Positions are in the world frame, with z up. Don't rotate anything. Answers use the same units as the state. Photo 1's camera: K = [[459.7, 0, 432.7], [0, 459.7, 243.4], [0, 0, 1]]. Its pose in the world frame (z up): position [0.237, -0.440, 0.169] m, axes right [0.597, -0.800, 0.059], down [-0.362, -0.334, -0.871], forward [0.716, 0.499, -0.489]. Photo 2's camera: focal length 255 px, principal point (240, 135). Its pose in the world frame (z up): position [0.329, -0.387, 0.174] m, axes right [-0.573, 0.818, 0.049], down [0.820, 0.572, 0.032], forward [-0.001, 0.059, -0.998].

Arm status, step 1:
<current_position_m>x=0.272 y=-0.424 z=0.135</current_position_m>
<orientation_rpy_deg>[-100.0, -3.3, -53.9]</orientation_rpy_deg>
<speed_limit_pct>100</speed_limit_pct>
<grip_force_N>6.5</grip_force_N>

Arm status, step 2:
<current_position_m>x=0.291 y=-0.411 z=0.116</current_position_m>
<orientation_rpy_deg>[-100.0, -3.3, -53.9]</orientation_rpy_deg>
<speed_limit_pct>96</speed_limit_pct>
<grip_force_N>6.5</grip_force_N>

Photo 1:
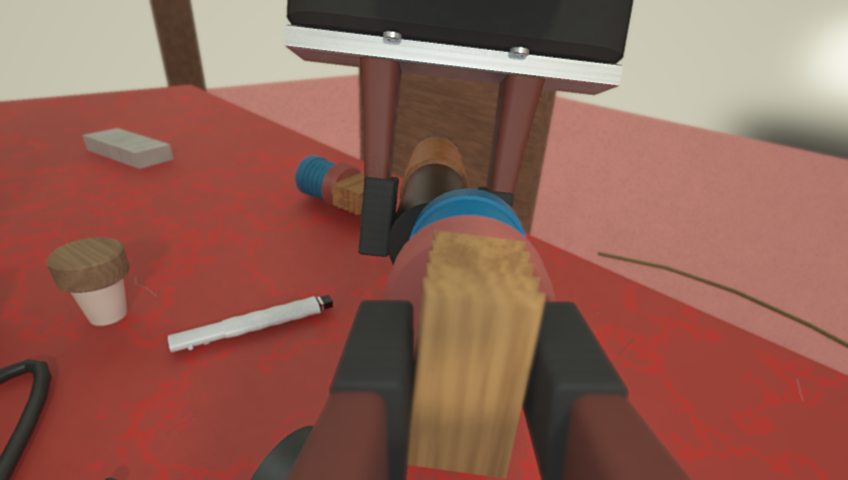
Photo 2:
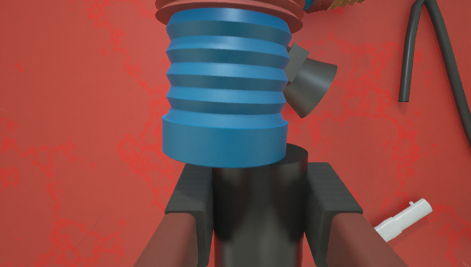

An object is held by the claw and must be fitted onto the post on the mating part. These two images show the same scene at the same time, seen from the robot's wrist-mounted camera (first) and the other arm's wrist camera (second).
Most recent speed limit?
96%
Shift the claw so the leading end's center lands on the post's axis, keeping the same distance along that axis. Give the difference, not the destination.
x=-0.006 y=0.007 z=-0.002
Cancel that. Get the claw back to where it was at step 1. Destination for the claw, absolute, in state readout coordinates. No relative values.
x=0.272 y=-0.424 z=0.135
